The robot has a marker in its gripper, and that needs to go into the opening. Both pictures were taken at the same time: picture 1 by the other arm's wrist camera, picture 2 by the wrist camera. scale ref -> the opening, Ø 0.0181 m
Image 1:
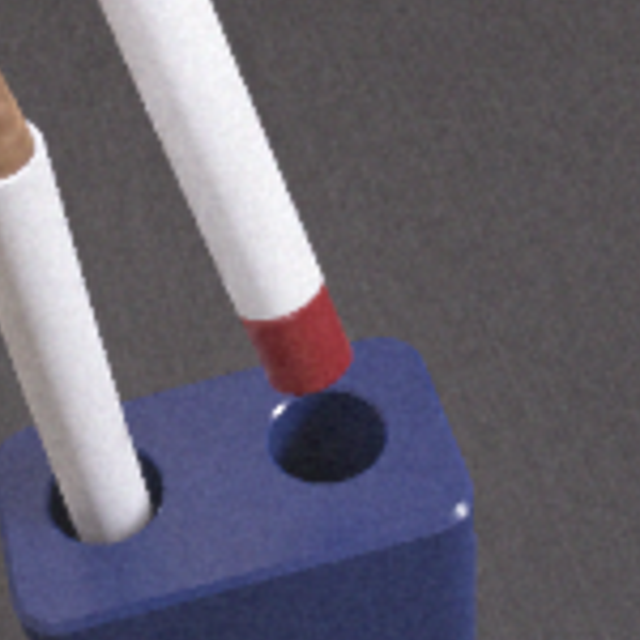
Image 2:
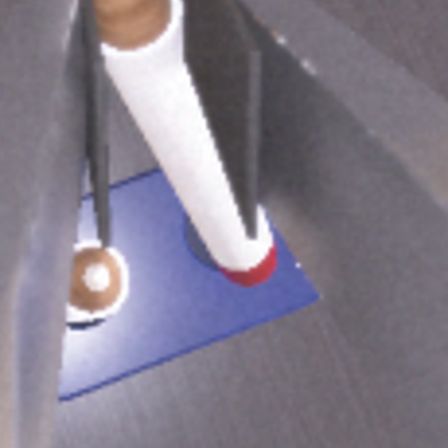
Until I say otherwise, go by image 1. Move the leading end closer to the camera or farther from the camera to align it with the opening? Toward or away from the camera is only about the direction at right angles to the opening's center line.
Farther

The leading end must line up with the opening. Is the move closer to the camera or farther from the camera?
Farther

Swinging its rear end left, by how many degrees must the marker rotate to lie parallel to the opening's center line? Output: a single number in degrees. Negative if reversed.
-13

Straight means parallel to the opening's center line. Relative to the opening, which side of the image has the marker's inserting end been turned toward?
Right

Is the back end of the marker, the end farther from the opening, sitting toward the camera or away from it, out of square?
Away from it

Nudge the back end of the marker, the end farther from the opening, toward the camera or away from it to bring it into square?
Toward the camera

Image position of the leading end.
(313, 372)

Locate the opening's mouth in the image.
(326, 434)

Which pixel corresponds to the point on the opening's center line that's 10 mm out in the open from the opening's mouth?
(320, 393)

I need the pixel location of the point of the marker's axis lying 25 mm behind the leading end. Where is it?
(249, 224)

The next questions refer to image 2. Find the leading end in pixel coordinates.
(247, 257)

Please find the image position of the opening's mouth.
(224, 228)

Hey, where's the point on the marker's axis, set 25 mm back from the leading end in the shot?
(230, 221)

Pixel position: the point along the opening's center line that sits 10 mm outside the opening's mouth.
(231, 225)

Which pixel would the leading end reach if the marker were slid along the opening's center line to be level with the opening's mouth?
(229, 260)

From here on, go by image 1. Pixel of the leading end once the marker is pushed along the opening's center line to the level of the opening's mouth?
(327, 471)

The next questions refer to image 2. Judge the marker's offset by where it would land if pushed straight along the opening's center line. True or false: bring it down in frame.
False

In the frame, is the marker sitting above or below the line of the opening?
Below

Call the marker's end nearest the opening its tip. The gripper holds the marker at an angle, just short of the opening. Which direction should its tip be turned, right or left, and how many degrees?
Left, 16 degrees

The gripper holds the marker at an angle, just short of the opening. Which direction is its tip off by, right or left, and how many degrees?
Right, 16 degrees
